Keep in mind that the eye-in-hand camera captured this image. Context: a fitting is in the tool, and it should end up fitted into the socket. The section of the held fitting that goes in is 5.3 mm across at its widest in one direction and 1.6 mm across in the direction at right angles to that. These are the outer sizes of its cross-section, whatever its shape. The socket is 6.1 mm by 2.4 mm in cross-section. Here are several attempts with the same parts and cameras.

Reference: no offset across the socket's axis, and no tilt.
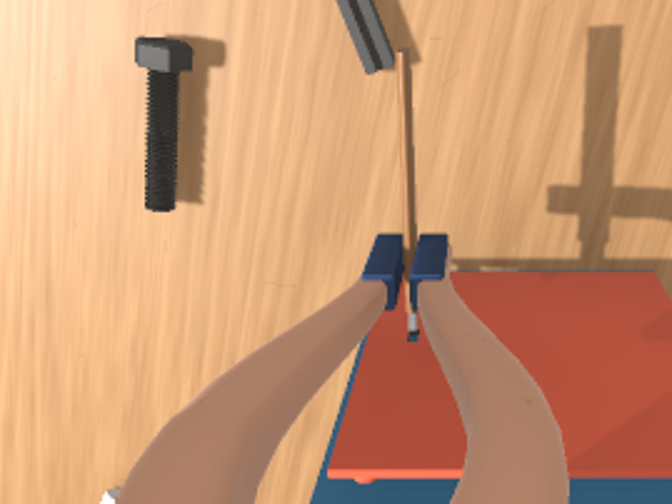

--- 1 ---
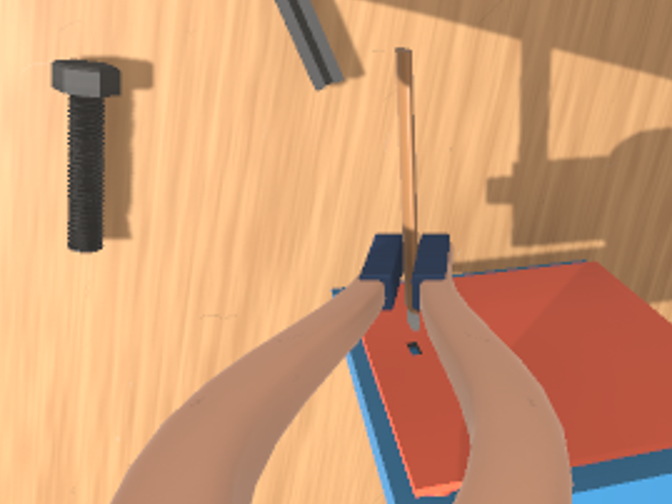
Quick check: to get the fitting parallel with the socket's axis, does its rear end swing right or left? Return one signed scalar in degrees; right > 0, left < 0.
0

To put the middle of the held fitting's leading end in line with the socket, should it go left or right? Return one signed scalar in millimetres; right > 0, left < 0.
0.0

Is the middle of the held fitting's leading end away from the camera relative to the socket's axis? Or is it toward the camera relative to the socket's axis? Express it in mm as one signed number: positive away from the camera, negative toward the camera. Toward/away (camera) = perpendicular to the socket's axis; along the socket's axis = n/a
0.2

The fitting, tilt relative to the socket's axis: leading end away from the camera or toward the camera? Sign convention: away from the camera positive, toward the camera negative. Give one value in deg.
0
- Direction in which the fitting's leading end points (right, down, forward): [0.00, 0.93, 0.36]

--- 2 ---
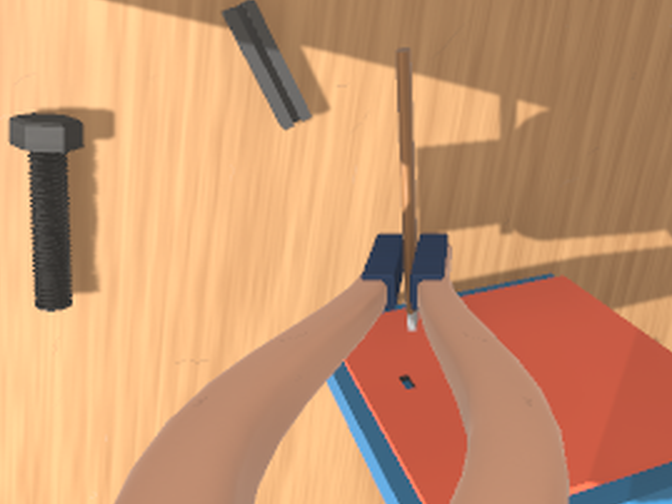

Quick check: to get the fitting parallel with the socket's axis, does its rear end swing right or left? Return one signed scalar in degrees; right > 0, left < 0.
-2

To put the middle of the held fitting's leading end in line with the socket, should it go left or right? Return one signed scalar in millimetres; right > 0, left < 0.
-2.2

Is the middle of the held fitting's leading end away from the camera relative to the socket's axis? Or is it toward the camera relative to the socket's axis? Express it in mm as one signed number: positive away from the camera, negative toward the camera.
0.6

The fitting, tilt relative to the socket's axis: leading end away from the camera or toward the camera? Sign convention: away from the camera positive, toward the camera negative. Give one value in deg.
0
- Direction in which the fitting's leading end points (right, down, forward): [0.00, 0.93, 0.36]

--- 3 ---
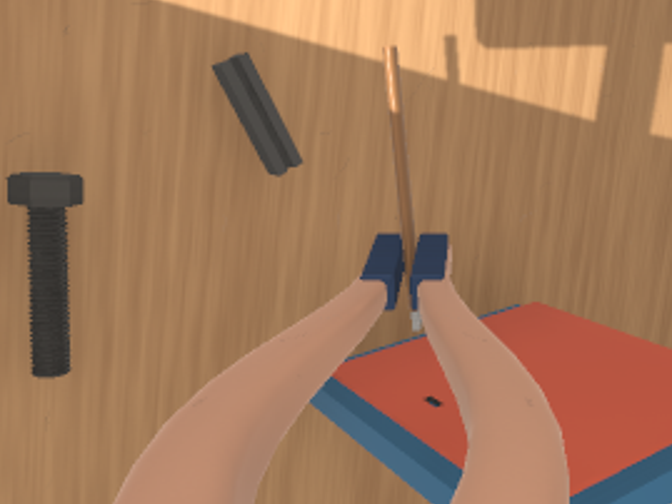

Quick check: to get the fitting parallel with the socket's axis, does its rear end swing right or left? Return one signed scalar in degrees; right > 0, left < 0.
0

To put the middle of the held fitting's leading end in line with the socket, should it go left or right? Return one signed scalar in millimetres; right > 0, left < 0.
1.9

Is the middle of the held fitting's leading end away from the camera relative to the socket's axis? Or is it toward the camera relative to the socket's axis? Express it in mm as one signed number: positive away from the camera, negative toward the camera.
-5.2

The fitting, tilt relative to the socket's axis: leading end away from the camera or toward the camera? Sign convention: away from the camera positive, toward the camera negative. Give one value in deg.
0
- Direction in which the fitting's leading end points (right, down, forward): [0.07, 0.96, 0.27]

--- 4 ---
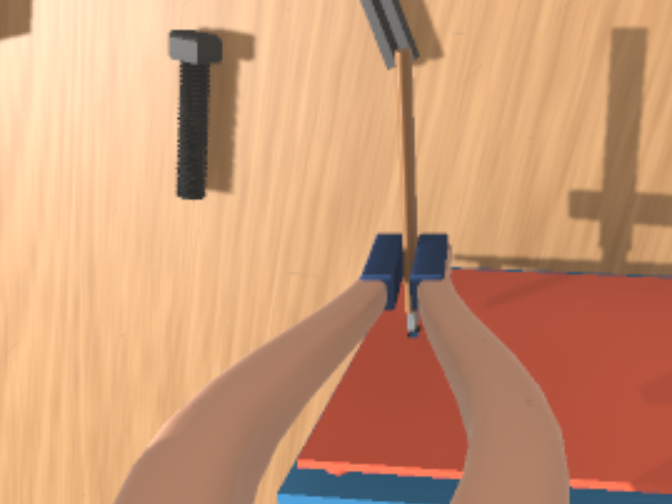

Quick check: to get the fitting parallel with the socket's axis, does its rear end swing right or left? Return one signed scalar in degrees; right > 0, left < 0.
0

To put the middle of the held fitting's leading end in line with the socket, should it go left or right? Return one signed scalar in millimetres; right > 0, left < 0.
0.2

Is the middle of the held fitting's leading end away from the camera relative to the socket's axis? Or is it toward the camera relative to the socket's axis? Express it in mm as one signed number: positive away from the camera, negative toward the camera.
0.3

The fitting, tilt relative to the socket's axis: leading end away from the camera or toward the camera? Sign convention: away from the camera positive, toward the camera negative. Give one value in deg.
0
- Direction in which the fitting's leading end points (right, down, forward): [0.00, 0.93, 0.36]

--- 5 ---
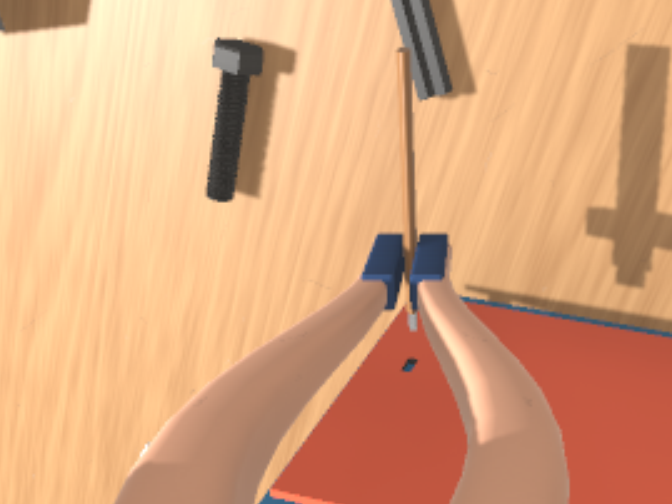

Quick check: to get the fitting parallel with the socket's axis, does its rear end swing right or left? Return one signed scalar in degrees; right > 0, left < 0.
5

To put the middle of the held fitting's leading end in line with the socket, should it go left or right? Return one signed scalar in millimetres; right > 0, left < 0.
-0.3

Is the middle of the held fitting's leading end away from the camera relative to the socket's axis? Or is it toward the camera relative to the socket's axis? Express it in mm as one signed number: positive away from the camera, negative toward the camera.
-0.1

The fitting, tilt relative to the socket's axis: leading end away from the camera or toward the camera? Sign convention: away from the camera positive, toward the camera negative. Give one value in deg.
-1
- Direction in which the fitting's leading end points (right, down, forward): [0.00, 0.93, 0.36]

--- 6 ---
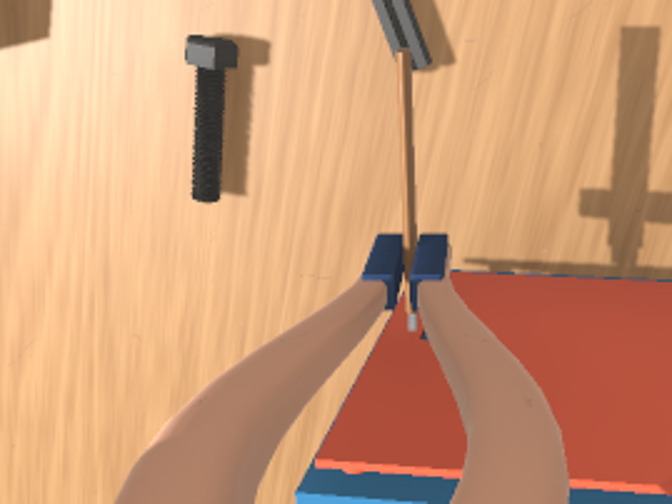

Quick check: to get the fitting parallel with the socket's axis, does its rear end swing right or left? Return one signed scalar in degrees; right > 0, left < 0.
0

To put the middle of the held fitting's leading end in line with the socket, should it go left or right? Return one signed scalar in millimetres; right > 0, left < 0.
3.1

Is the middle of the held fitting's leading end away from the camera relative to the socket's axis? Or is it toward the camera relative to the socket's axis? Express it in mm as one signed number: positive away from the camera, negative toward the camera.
-1.9

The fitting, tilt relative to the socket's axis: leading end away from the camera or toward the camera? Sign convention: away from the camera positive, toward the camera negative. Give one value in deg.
0
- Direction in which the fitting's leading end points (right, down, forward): [0.00, 0.93, 0.36]

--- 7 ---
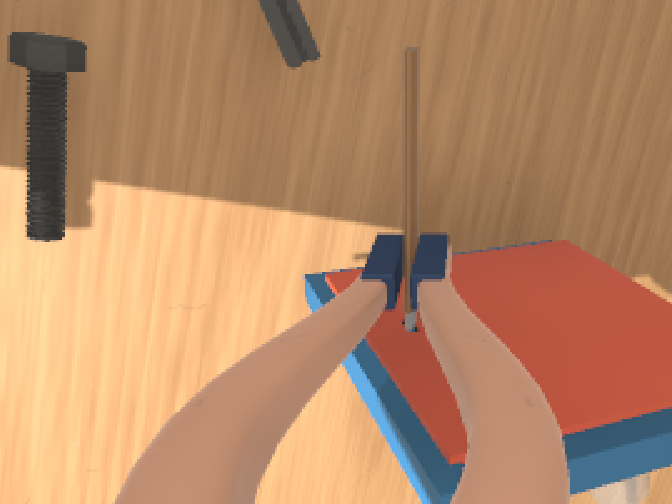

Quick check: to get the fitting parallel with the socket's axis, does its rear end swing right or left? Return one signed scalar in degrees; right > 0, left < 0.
-1

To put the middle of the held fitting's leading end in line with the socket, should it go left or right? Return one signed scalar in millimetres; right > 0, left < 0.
-0.1

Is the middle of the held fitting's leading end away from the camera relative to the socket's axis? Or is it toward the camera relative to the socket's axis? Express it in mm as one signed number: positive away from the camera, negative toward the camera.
-0.3

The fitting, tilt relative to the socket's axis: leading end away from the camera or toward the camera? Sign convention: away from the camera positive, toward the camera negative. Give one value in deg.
0
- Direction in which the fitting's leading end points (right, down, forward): [-0.04, 0.94, 0.35]
